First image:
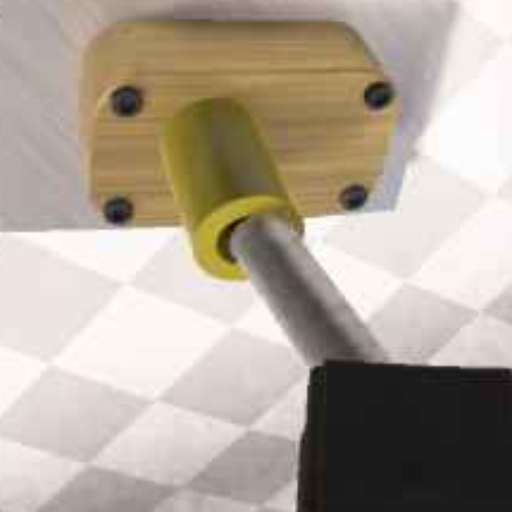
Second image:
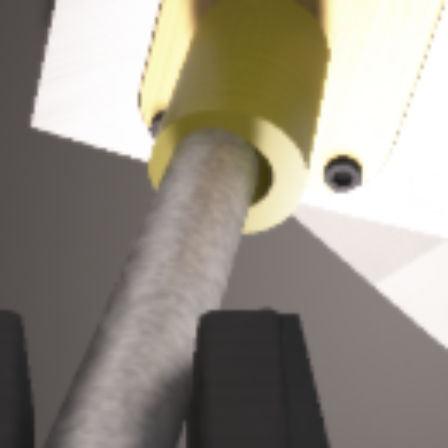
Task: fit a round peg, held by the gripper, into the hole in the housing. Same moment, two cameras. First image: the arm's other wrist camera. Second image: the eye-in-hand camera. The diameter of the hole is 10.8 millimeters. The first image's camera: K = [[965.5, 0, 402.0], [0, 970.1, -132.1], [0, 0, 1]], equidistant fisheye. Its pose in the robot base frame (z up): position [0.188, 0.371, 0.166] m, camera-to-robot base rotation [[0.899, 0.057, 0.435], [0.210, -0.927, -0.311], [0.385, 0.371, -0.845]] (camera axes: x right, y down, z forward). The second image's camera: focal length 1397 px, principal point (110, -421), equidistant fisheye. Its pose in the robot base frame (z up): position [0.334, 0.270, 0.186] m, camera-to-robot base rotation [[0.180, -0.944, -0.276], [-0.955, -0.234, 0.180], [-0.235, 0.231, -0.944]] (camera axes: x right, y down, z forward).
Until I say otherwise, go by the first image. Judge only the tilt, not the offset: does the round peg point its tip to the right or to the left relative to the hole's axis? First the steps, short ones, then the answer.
Tip at (259, 236)
20 mm back along its center line: (320, 323)
If it were straight, that would be at (299, 329)
The difference has a component of 21.3 px to the right
At about 7.08 px/mm, that's 21.3 / 7.08 = 3.0 mm
Its rear end leans asin(3.0 / 20) = 9° that way, so its tip points to the left
Answer: left
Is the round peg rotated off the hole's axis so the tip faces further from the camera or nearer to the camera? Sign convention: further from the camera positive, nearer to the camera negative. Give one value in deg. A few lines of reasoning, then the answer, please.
If it were straight, the round peg would be seen about 46° from end-on
It's seen about 49° from end-on
Its rear end leans 49 - 46 = 3° further from the camera, so its tip points nearer to the camera
Answer: -3
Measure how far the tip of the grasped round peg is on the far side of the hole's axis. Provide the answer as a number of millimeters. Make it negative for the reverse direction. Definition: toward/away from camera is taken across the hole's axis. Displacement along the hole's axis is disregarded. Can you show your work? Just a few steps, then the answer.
The first image: tip at (259, 236), hole at (249, 240)
The second image: tip at (214, 167), hole at (227, 173)
Let g be the gap along the axis, d the offset away from the first image's camera, and s the offset to the right in the first image
s ≈ 1.7 mm
In the first image it looks 0.0 mm out along the axis: 0.72 g + 0.69 d - 0.01 s = 0.0
In the second image it looks -1.5 mm across the axis (right is positive): 0.92 d - 0.38 s = -1.5
Solving: g = 0.9 mm, d = -0.9 mm
Answer: -0.9
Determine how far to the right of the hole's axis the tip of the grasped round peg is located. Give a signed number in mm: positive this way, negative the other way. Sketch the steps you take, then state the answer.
Tip at (259, 236), hole at (249, 240)
Gap along the axis ≈ 0.9 mm
Pushed straight in, it lands at (258, 232)
Its miss has a component of 11.1 px to the right
Scale that way ≈ 6.37 px/mm
Offset = 11.1 / 6.37 = 1.7 mm
Answer: 1.7
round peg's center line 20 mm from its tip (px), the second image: (182, 258)
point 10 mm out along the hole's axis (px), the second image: (211, 228)
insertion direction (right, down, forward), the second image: [0.23, -0.23, 0.94]
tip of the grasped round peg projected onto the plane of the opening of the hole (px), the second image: (216, 162)
